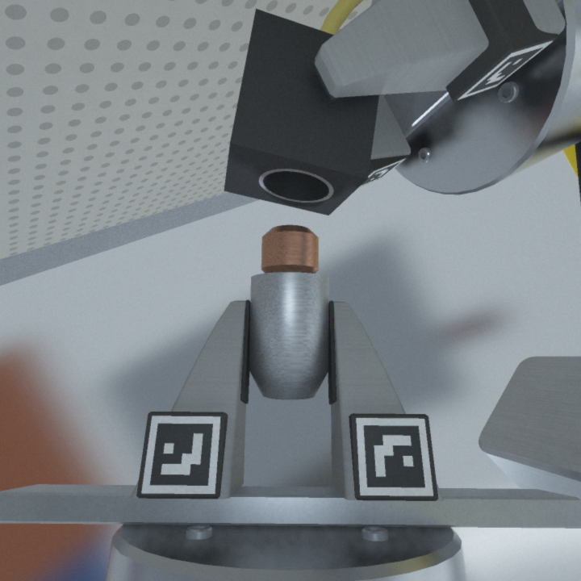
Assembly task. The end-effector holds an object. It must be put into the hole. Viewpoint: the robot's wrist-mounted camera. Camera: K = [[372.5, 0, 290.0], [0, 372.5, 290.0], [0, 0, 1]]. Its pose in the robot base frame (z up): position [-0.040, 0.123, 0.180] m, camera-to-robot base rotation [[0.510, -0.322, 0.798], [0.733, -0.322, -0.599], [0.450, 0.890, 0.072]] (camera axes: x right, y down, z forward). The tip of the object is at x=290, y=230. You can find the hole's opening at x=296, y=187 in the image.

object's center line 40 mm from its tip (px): x=288, y=371
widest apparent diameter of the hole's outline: 67 px
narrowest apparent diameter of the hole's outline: 28 px
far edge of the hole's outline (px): x=294, y=199
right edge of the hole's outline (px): x=328, y=192
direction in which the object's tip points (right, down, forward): [0.01, -0.99, 0.12]
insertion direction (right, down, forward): [0.15, -0.98, 0.14]
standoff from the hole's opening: 7.6 mm
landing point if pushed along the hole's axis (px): x=294, y=205
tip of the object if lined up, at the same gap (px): x=291, y=215
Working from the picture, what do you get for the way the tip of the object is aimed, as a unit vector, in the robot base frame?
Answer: [0.42, 0.26, -0.87]
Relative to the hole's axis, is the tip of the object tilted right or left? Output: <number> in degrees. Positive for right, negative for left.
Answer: -8
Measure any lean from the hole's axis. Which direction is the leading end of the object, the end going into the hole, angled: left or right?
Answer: left
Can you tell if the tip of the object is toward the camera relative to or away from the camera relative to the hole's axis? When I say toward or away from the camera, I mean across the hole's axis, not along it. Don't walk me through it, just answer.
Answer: away
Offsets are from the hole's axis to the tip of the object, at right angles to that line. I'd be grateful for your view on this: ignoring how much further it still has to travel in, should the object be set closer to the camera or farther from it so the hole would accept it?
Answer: closer
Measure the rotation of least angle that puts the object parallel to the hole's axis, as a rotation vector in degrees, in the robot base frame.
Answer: [5, -6, 1]
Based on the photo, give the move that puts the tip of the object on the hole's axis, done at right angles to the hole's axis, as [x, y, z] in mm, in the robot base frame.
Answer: [-9.5, 8.5, -2.4]
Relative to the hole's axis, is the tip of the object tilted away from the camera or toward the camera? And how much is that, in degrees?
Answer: toward, 1 deg
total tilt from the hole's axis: 8 deg
